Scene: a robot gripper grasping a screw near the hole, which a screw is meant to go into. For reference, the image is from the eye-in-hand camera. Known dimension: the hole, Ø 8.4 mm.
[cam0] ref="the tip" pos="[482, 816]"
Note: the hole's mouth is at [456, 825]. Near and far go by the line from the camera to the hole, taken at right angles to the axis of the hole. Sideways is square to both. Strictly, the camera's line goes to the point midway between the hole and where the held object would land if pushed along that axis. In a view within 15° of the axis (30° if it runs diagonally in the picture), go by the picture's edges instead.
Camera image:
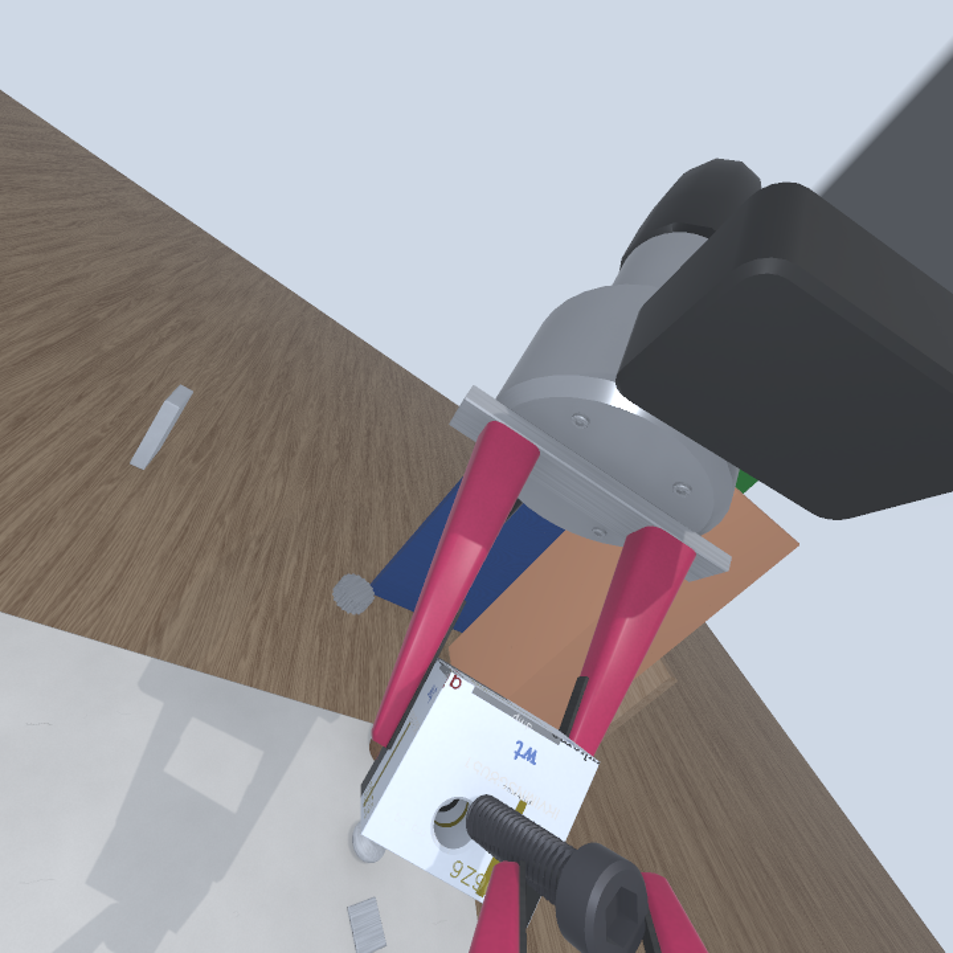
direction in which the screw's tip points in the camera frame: [-0.55, 0.15, 0.82]
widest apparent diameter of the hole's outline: 51 px
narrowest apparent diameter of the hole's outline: 43 px
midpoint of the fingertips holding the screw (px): [578, 878]
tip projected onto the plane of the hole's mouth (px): [480, 813]

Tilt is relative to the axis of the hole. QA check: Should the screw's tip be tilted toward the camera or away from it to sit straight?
The tip should be tilted 10° away from the camera.

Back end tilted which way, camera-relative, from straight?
Away from the camera.
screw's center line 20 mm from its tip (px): [554, 869]
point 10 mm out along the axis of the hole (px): [467, 853]
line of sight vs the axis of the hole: 26 deg

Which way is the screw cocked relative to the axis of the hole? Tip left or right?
left
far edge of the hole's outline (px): [465, 846]
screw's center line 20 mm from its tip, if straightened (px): [513, 877]
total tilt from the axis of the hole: 21 deg
